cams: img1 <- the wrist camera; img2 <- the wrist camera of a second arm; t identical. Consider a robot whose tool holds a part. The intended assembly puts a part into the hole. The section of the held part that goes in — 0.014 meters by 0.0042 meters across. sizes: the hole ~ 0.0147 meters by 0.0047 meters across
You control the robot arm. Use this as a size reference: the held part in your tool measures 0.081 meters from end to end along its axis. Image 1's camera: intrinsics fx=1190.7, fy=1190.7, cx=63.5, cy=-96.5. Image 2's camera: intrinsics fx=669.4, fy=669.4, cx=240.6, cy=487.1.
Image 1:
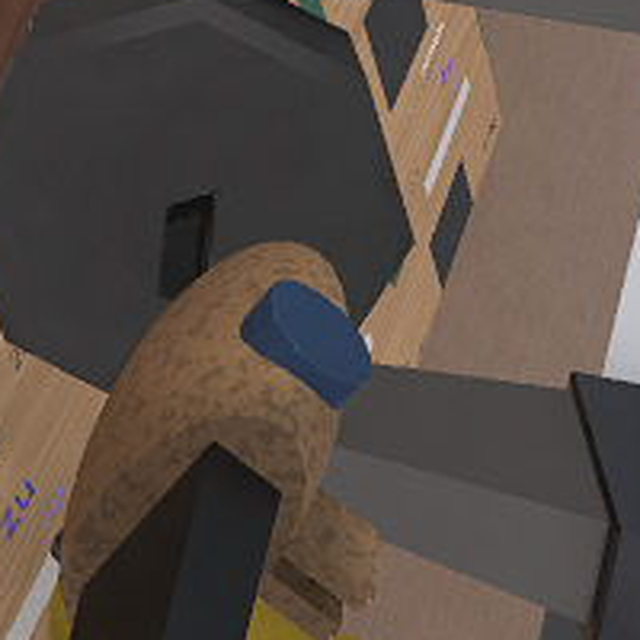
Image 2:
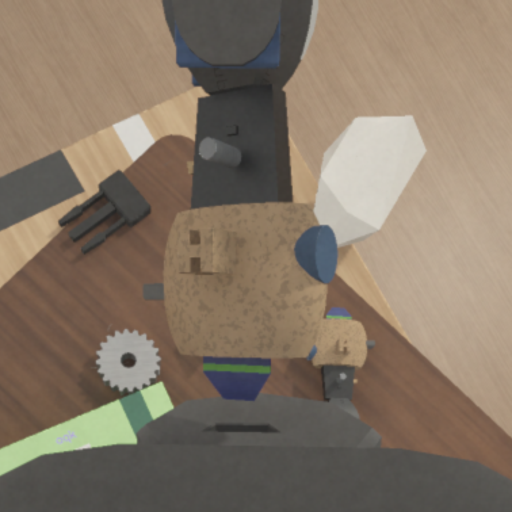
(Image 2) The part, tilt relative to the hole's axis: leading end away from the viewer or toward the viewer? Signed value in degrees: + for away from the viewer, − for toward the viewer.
-10
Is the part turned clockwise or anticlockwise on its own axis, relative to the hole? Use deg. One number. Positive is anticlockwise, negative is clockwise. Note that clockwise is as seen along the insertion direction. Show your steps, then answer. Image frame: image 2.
Across its leading end, its midline runs from (226,398) to (256,400)
Matched to the hole, that would run from (223,399) to (259,399)
So it's rolled about 29° clockwise
Answer: -29
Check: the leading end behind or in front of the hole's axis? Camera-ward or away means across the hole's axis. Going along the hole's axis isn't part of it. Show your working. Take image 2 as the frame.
Image 2: leading end at (241,399), hole at (241,427)
Image 1: leading end at (240,299), hole at (186,255)
Let g be the gap along the axis, d the offset away from image 2's camera, and s the offset to the right in image 2
s ≈ 0.0 mm
In image 2 it looks 5.1 mm out along the axis: 0.94 g + 0.34 d = 5.1
In image 1 it looks 5.2 mm across the axis (right is positive): -1.0 d + 0.07 s = 5.2
Solving: g = 7.3 mm, d = -5.2 mm
Answer: In front
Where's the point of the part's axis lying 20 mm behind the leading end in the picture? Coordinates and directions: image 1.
(207,429)
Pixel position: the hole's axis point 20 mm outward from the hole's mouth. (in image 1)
(186,372)
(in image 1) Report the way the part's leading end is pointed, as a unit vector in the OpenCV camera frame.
[0.27, -0.22, 0.94]
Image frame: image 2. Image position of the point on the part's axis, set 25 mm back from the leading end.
(241,257)
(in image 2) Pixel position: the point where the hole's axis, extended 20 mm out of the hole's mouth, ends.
(242,324)
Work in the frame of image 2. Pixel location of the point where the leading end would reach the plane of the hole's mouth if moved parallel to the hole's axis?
(241,436)
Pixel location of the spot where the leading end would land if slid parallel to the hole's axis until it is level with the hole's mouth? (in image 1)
(236,260)
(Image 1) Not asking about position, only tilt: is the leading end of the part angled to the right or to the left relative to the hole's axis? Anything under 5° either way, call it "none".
Right
